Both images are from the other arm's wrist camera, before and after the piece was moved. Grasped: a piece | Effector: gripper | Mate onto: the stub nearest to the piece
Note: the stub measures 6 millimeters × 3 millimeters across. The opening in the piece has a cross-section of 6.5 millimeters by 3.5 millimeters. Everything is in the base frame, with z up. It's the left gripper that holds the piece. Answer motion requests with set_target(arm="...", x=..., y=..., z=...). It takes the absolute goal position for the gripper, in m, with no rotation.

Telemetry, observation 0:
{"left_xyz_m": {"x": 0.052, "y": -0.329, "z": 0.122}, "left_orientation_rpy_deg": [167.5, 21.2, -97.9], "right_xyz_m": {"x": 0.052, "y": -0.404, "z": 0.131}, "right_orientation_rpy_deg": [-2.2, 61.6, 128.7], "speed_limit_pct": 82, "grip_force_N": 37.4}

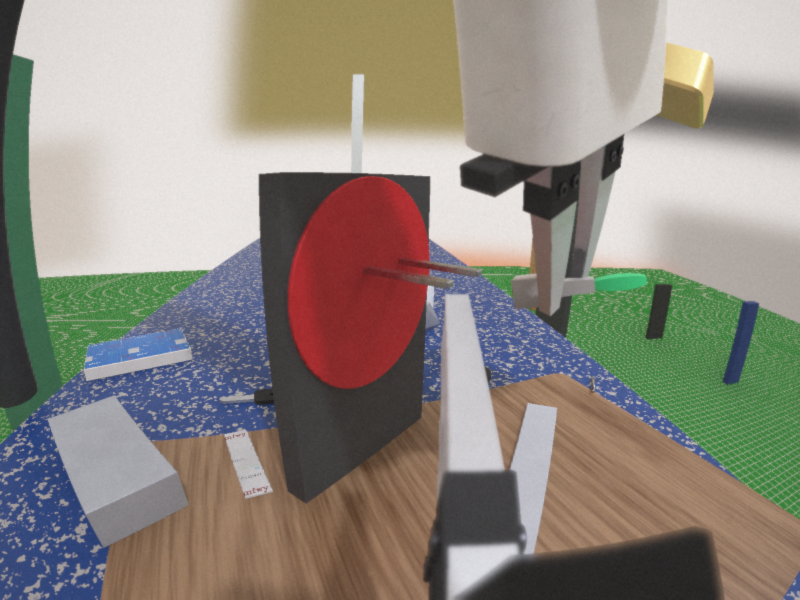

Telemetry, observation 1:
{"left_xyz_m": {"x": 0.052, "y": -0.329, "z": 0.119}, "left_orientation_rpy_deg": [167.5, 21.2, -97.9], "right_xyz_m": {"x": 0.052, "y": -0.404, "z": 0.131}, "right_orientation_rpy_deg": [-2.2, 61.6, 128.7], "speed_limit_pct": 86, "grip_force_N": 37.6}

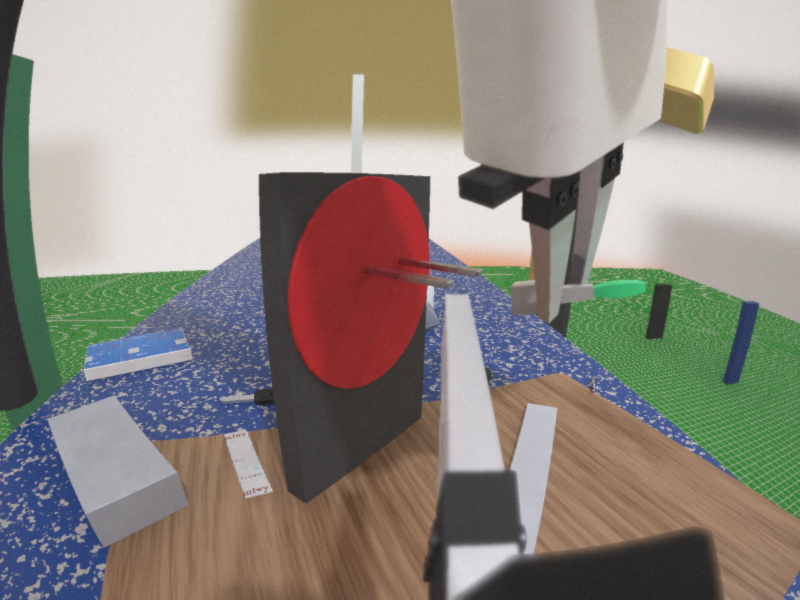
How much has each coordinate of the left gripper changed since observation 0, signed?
{"x": 0.000, "y": 0.000, "z": -0.003}
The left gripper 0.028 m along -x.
set_target(arm="left", x=0.024, y=-0.329, z=0.119)
